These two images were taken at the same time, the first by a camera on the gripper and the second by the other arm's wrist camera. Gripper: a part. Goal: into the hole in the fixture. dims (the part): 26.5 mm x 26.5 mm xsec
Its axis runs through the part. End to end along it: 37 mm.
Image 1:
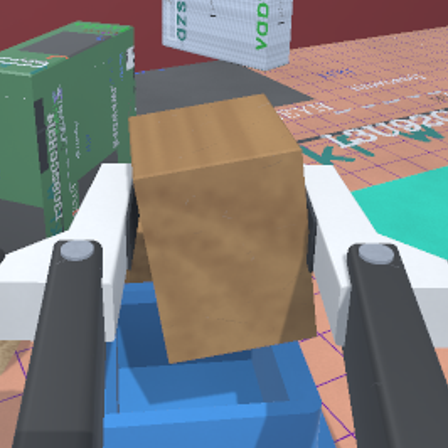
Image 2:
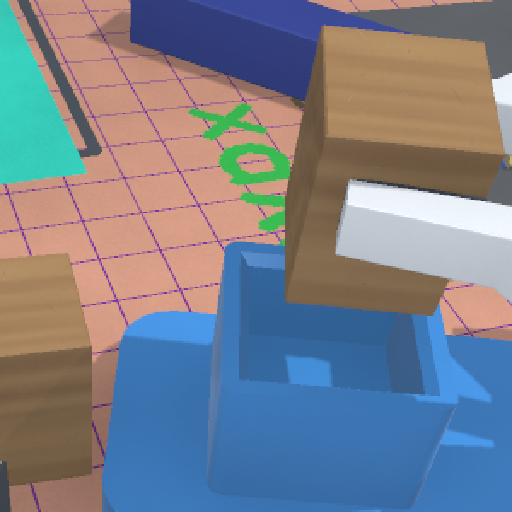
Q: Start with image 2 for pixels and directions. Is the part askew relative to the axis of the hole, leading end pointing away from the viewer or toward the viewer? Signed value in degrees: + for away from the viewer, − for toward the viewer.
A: 8
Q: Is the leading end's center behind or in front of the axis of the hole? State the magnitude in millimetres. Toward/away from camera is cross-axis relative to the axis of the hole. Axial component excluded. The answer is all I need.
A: 7.3 mm behind
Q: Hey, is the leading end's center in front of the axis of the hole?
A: no
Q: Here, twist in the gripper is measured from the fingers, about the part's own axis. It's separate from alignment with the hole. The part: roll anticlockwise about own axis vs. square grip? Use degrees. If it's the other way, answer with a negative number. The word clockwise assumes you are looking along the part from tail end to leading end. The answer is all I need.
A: 7
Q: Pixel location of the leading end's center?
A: x=356, y=255
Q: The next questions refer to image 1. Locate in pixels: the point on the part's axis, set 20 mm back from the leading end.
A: x=218, y=217
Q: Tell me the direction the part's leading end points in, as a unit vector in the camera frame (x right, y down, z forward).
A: [0.15, 0.91, 0.40]
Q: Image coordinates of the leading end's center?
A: x=230, y=305
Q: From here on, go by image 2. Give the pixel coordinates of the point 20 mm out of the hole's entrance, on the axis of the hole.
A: x=356, y=233
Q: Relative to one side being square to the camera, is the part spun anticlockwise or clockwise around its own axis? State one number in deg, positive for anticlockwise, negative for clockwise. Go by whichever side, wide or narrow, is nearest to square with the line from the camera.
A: 15
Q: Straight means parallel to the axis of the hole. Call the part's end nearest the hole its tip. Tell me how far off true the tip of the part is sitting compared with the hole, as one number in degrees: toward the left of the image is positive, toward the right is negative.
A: 2°
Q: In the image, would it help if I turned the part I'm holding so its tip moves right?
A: Yes
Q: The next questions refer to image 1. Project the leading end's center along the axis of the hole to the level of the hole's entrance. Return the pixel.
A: x=229, y=346
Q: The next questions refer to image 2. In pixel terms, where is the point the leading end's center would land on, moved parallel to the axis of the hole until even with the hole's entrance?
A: x=345, y=296
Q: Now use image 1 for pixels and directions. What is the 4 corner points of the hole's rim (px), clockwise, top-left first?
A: x=115, y=297, x=254, y=289, x=290, y=392, x=116, y=404
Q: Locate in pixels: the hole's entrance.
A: x=193, y=340
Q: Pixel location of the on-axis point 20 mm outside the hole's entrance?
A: x=194, y=256
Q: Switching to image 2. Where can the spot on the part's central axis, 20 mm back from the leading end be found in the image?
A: x=382, y=172
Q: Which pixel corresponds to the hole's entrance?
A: x=334, y=319
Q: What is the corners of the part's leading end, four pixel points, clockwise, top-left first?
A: x=284, y=197, x=421, y=211, x=432, y=317, x=285, y=303
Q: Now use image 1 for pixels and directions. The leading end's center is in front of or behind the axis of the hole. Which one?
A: in front
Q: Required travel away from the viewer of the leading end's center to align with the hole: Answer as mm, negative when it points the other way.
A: 1.4
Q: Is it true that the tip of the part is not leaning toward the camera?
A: Yes
